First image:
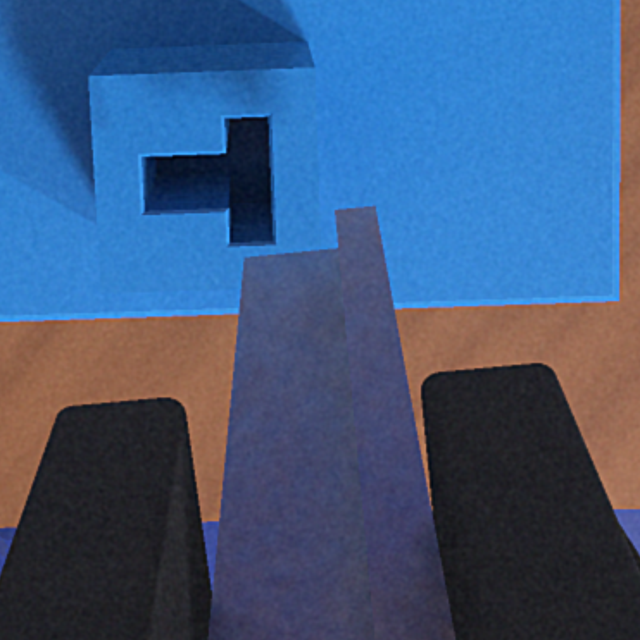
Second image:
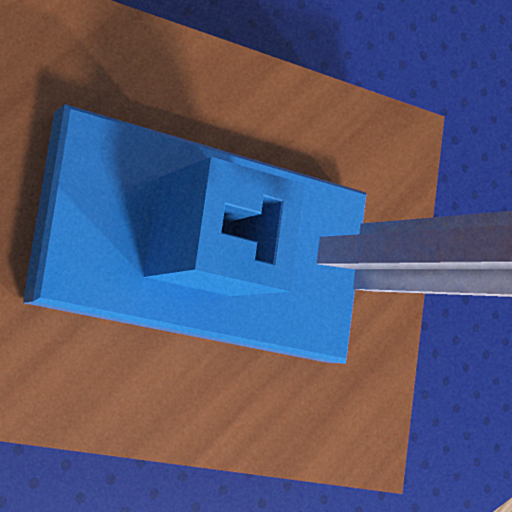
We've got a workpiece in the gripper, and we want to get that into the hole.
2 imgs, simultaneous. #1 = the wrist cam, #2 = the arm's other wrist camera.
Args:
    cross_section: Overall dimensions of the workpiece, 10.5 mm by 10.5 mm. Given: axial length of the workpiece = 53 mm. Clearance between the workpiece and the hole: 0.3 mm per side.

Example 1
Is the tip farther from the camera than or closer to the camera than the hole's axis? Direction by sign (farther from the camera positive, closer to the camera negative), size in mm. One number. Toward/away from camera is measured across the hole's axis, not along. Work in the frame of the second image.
6.5

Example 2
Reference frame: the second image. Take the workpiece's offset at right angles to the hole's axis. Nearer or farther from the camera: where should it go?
nearer

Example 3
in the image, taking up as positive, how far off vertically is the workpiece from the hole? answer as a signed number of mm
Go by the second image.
-7.4 mm

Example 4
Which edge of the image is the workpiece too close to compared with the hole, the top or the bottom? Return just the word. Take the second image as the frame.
bottom

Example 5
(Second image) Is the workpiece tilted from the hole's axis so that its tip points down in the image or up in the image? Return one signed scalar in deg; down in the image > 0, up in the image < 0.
-4

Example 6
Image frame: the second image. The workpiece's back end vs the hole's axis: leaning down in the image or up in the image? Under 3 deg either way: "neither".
Down

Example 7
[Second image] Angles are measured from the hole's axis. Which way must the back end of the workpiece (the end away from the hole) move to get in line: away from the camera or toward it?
Away from the camera

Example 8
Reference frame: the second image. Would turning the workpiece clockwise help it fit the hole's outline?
Yes.

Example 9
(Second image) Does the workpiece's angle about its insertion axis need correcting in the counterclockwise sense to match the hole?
No.
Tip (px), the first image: x=314, y=276
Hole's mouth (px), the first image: x=206, y=182
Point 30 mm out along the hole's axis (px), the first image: x=188, y=287
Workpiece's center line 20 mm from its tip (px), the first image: x=319, y=396
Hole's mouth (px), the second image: x=251, y=225
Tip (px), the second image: x=345, y=254
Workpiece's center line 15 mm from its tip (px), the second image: x=422, y=252
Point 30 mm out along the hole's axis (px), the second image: x=390, y=195
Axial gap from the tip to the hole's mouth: 13.3 mm
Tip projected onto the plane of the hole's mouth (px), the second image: x=289, y=261
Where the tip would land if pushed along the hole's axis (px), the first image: x=308, y=230
